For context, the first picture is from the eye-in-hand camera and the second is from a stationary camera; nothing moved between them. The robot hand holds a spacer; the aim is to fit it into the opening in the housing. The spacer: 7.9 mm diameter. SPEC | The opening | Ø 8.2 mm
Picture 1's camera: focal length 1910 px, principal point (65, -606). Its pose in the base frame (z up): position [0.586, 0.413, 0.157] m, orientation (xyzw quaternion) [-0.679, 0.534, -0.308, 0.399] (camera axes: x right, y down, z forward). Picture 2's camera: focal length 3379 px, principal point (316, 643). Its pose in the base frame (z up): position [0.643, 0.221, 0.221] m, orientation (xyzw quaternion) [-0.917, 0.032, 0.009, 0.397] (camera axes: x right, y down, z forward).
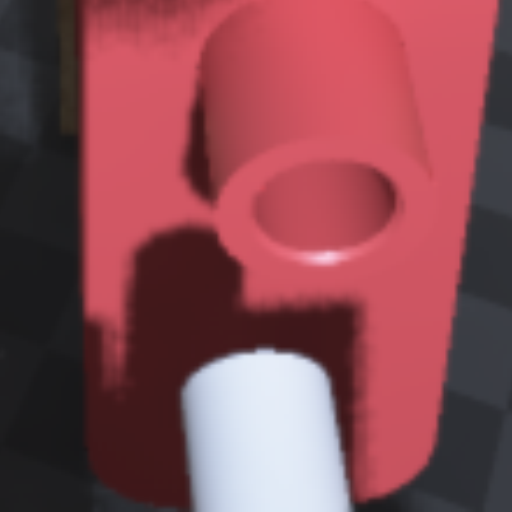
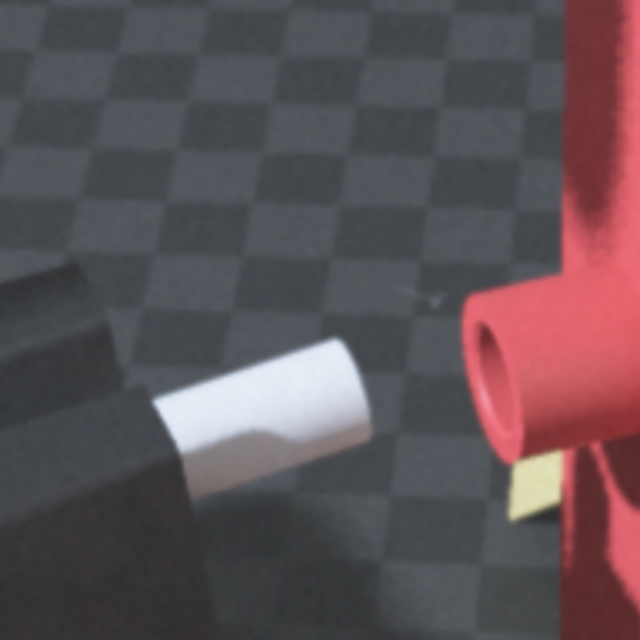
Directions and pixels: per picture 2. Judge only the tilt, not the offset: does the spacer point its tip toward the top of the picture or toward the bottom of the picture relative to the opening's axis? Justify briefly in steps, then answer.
Tip at (351, 390)
10 mm back along its center line: (227, 432)
If it were straight, that would be at (224, 421)
The difference has a component of 11.4 px toward the bottom of the picture
At about 13.41 px/mm, that's 11.4 / 13.41 = 0.9 mm
Its rear end leans asin(0.9 / 10) = 5° that way, so its tip points toward the top of the picture
=> Up
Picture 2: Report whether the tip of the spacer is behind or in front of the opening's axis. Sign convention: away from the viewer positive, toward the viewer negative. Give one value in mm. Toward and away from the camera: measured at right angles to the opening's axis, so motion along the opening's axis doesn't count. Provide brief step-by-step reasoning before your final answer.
Picture 2: tip at (351, 390), opening at (492, 379)
Picture 1: tip at (255, 393), opening at (325, 212)
Let g be the gap along the axis, d the offset away from picture 2's camera, and s the offset downward in picture 2
s ≈ -1.6 mm
In picture 2 it looks 10.5 mm out along the axis: 0.96 g + 0.26 d = 10.5
In picture 1 it looks -5.2 mm across the axis (right is positive): -0.86 d + 0.52 s = -5.2
Solving: g = 9.6 mm, d = 5.1 mm
=> 5.1
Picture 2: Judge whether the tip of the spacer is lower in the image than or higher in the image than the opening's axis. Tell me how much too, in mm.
1.6 mm higher
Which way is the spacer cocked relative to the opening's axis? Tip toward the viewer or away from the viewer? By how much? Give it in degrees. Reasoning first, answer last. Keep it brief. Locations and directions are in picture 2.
If it were straight, the spacer would be seen about 77° from end-on
It's seen about 78° from end-on
Its rear end leans 78 - 77 = 1° away from the viewer, so its tip points toward the viewer
=> 1° toward
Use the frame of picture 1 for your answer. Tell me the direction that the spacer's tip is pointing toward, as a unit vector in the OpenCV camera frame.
[-0.06, -0.56, 0.83]
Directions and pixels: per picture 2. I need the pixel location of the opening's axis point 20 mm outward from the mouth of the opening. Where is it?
(235, 441)
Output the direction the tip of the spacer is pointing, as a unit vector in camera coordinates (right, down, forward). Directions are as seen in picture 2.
[0.93, -0.32, 0.17]
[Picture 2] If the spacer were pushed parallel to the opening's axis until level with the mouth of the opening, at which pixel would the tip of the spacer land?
(470, 362)
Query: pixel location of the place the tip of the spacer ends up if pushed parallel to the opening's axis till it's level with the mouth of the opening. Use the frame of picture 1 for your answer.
(238, 238)
